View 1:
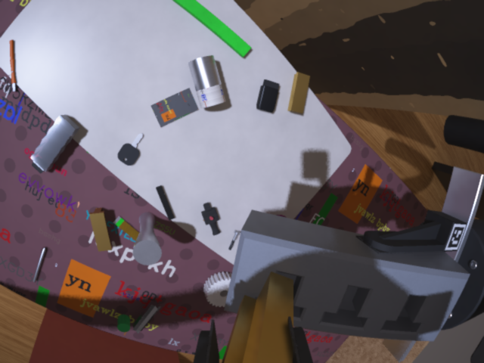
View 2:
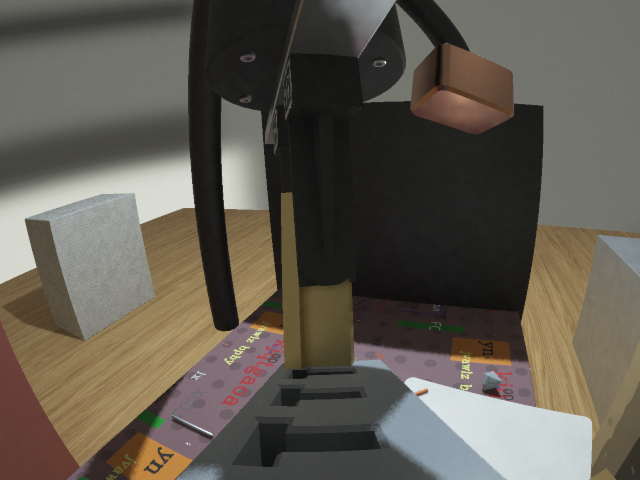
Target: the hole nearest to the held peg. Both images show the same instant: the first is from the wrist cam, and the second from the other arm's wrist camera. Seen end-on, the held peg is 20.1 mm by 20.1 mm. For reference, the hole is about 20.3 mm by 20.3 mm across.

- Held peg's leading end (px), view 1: [271, 295]
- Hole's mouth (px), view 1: [283, 296]
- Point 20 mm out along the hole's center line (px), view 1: [280, 327]
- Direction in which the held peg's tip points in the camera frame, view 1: [0.16, -0.17, 0.97]
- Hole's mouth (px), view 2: [320, 371]
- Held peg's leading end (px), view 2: [322, 364]
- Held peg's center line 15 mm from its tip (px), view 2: [321, 319]
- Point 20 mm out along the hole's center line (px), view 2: [318, 309]
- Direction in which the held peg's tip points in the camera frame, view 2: [0.03, 0.98, -0.18]
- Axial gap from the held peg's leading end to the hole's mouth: 1.7 mm
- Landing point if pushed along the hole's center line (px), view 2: [322, 369]
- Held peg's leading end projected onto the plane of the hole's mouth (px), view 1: [272, 292]
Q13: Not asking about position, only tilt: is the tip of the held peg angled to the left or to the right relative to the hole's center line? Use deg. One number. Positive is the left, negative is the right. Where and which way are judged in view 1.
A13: +0.6
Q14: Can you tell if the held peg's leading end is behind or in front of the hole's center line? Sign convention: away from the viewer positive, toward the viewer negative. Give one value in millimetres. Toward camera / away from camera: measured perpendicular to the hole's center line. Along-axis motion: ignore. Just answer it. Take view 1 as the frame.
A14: -1.3
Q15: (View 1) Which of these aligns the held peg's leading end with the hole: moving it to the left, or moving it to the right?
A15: Right
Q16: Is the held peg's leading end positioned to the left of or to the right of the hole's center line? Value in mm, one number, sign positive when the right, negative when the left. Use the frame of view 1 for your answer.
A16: -4.6
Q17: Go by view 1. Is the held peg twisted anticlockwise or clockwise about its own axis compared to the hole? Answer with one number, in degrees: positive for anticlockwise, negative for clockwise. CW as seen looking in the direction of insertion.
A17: -9.4
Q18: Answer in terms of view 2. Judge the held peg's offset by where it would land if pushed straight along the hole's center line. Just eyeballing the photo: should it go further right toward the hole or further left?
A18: It should go further left.
